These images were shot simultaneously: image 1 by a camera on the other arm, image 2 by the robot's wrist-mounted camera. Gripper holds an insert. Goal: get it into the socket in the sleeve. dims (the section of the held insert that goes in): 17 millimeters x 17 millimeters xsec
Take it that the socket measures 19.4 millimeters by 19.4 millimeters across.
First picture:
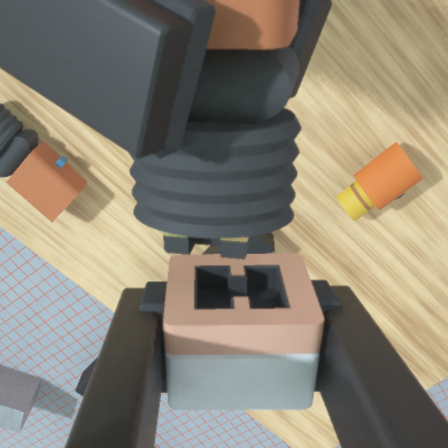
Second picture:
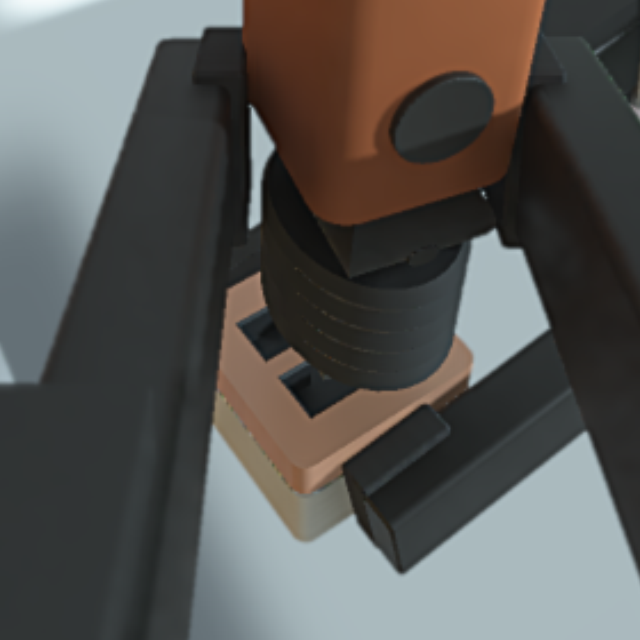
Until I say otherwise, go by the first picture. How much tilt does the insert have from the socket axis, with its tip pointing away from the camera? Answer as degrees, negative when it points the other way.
2
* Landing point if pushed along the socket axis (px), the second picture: x=351, y=364
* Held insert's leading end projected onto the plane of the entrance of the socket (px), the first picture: x=212, y=286
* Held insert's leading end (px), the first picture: x=212, y=238
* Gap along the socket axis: 11.7 mm
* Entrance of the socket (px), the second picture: x=326, y=337
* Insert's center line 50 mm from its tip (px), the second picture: x=378, y=48
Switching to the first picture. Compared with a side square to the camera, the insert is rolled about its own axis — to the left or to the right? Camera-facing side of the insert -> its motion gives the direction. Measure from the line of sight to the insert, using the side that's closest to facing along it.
Left
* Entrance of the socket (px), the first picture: x=239, y=285
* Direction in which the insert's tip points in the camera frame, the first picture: [0.02, 0.81, 0.59]
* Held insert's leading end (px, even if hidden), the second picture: x=353, y=318
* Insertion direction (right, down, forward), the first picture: [0.01, 0.83, 0.56]
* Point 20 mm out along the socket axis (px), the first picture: x=242, y=200
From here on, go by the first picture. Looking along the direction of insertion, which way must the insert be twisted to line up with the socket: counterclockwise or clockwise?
counterclockwise
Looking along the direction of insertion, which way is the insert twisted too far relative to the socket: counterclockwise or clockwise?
clockwise
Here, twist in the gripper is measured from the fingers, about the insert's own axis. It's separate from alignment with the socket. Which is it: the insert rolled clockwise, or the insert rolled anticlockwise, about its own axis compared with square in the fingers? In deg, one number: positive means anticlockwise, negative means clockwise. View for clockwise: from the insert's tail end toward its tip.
23
